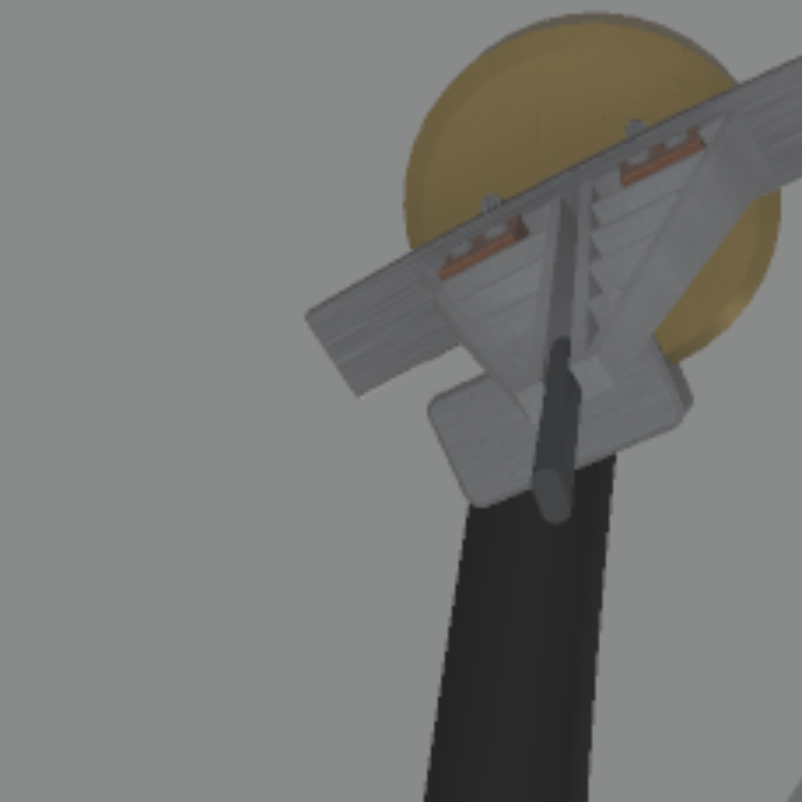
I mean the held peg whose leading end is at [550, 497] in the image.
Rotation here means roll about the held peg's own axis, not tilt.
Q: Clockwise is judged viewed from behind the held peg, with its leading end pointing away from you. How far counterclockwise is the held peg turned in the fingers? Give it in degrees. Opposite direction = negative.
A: 13

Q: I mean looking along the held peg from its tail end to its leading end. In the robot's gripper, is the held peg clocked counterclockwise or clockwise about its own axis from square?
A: counterclockwise

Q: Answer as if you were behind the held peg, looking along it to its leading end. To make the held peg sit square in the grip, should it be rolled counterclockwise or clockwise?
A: clockwise
